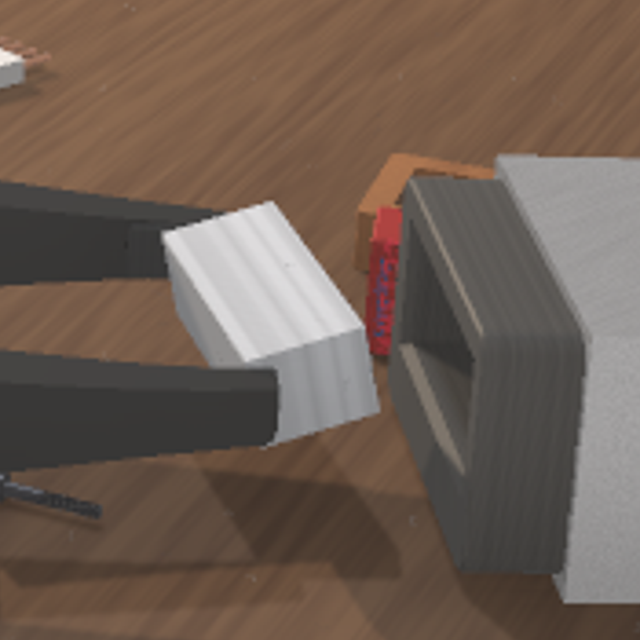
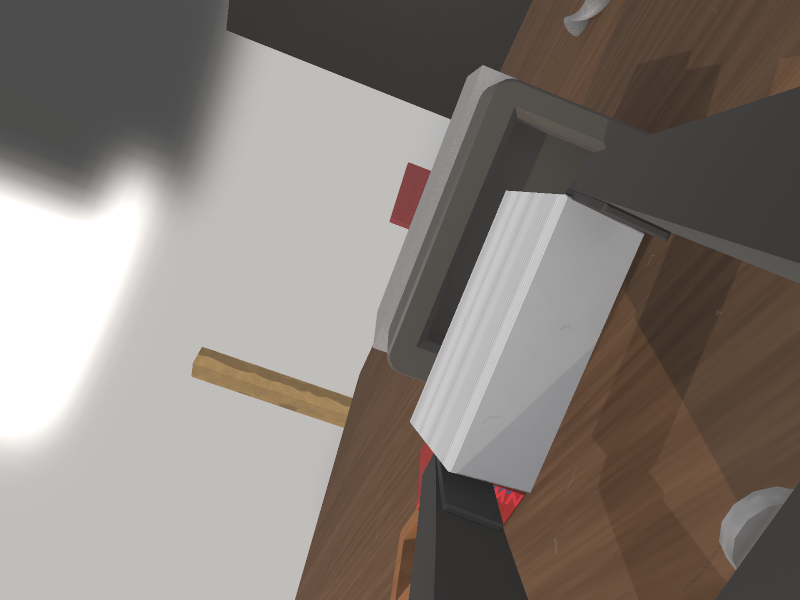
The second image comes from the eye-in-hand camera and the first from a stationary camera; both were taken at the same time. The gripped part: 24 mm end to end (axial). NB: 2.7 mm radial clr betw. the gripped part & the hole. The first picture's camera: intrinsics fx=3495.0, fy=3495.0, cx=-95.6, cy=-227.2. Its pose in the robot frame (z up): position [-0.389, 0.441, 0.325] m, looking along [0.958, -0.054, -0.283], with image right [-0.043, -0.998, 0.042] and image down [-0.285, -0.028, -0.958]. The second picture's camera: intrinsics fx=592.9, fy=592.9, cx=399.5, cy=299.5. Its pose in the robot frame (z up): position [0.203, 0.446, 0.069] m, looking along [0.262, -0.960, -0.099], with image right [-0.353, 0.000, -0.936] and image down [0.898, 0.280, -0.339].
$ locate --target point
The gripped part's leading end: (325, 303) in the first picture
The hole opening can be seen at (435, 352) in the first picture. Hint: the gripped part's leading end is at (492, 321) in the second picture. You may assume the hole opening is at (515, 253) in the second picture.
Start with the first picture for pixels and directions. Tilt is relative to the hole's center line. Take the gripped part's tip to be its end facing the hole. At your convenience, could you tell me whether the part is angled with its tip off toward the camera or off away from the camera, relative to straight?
Away

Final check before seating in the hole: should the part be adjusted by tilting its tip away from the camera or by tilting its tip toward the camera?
It should be adjusted by tilting its tip 2° toward the camera.

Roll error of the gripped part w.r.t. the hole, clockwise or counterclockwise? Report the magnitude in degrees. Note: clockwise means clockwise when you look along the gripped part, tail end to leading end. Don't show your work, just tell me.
clockwise, 3 degrees

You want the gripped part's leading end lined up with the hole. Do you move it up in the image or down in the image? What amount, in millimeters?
down, 9 mm

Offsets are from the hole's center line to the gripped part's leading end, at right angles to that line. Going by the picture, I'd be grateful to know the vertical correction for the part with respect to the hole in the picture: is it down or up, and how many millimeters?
Down, 9 mm

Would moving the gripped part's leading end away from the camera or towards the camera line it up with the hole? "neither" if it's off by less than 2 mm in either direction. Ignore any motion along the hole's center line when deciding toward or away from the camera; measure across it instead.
towards

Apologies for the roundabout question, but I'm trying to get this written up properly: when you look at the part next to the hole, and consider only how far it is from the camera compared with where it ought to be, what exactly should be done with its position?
Move it closer to the camera

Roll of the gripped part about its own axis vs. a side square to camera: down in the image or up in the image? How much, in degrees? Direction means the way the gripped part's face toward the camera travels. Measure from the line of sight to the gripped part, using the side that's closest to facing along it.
down, 31 degrees
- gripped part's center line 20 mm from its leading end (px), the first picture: (229, 331)
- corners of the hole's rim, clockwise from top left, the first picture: (411, 229), (471, 364), (460, 484), (401, 341)
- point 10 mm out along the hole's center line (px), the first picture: (383, 351)
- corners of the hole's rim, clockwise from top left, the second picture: (519, 117), (612, 155), (511, 373), (426, 342)
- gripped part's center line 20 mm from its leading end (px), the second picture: (537, 346)
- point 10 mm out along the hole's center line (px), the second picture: (523, 261)
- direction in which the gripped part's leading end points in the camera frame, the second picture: [-0.29, -0.20, 0.93]
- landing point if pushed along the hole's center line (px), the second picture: (480, 297)
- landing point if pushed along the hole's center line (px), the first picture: (423, 304)

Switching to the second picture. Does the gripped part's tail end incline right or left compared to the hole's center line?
right

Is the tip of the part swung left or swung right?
It's swung left.

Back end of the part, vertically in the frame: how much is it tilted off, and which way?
4°, up

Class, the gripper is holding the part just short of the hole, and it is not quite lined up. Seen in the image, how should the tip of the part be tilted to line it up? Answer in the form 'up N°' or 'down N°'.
up 4°

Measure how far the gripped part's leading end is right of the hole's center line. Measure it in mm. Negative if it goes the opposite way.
-8
